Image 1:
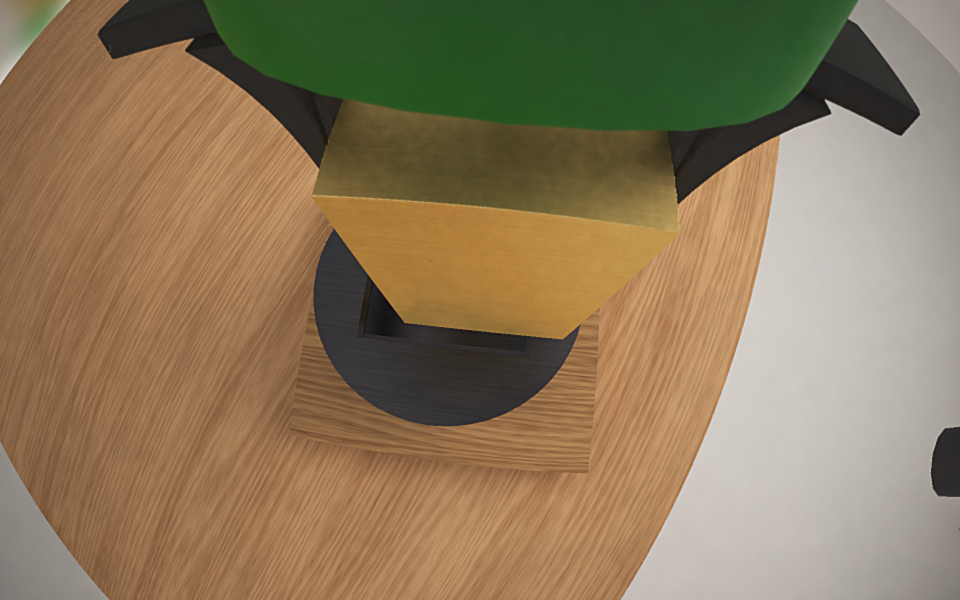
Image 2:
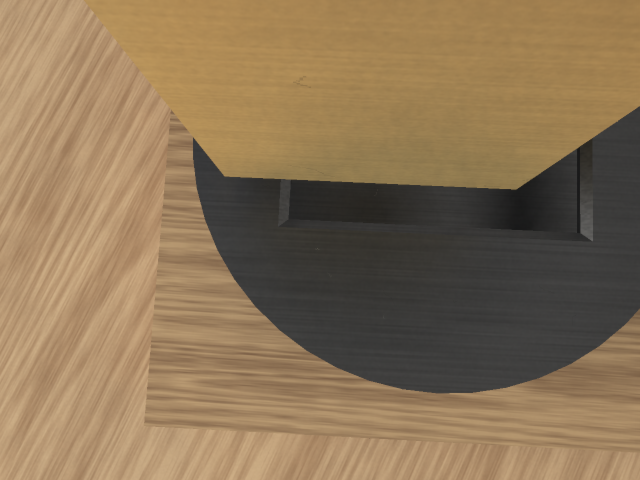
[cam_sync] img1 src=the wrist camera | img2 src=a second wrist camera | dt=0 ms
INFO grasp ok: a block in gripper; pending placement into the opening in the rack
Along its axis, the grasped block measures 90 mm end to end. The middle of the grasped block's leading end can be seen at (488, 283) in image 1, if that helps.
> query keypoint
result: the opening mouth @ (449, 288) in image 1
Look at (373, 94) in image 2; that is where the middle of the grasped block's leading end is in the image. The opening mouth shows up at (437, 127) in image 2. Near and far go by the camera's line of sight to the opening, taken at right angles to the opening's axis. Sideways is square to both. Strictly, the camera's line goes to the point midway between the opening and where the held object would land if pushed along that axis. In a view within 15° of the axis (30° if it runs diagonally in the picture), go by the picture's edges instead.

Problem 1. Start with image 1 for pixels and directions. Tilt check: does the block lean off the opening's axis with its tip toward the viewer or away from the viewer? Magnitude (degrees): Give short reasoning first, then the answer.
If it were straight, the block would be seen about 17° from end-on
It's seen about 17° from end-on
Its top leans 17 - 17 = 0°
So: 0 degrees
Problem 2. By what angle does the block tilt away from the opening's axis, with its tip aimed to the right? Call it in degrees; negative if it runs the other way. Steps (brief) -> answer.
Tip at (488, 283)
50 mm back along its center line: (494, 221)
If it were straight, that would be at (494, 221)
The difference has a component of 0.0 px to the right
At about 4.15 px/mm, that's 0.0 / 4.15 = 0.0 mm
Its top leans asin(0.0 / 50) = 0° that way
So: 0
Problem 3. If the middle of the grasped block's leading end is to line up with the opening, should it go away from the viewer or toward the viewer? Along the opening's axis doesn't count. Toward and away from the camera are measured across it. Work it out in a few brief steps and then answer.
Image 1: tip at (488, 283), opening at (449, 288)
Image 2: tip at (373, 94), opening at (437, 127)
Let g be the gap along the axis, d the offset away from image 1's camera, and s the offset to the right in image 1
s ≈ 14.7 mm
In image 1 it looks -1.0 mm out along the axis: 0.29 g + 0.95 d - 0.15 s = -1.0
In image 2 it looks -0.2 mm out along the axis: 0.35 g - 0.75 d - 0.55 s = -0.2
Solving: g = 15.3 mm, d = -3.4 mm
So: away
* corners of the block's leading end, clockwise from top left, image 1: (419, 230), (567, 246), (562, 339), (404, 322)
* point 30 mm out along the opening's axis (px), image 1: (443, 261)
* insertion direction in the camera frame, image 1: [0.00, 0.28, 0.96]
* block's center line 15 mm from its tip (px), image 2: (379, 60)
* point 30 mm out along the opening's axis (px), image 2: (470, 70)
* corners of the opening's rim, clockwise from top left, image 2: (299, 28), (582, 40), (583, 231), (287, 218)
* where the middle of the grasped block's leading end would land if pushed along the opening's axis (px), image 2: (368, 120)
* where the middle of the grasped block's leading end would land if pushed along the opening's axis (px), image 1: (487, 294)
